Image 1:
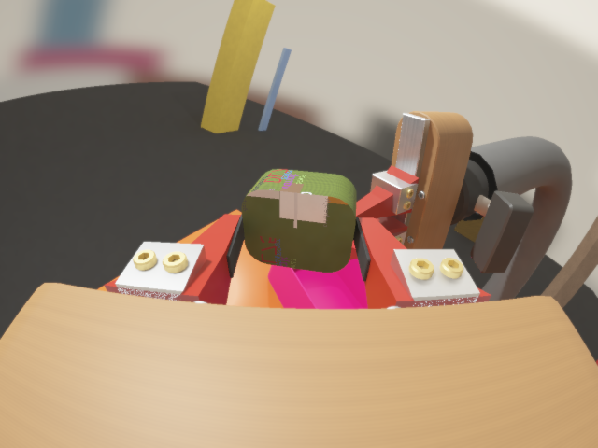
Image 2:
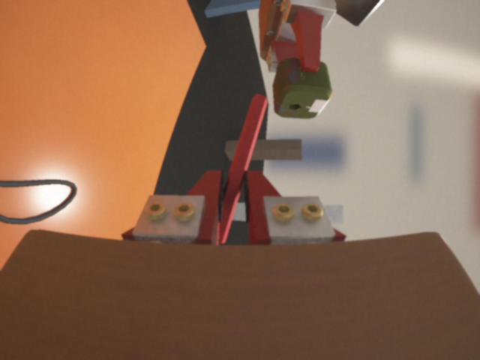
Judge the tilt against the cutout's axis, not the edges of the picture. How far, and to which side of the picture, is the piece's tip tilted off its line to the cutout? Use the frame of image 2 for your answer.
16° to the right

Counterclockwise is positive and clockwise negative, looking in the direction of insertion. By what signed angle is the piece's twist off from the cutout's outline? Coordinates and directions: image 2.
-22°

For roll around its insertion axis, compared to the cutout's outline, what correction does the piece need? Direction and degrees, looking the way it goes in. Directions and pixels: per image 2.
Counterclockwise 22°

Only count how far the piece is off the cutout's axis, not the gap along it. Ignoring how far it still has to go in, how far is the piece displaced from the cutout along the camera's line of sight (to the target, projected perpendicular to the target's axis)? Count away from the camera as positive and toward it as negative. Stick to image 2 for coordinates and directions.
-25.4 mm

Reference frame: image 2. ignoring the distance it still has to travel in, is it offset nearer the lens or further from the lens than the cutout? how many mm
nearer the lens, 25.4 mm

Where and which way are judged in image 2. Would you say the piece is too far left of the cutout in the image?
Yes

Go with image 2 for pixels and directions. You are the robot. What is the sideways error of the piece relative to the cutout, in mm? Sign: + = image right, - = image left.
-16.8 mm
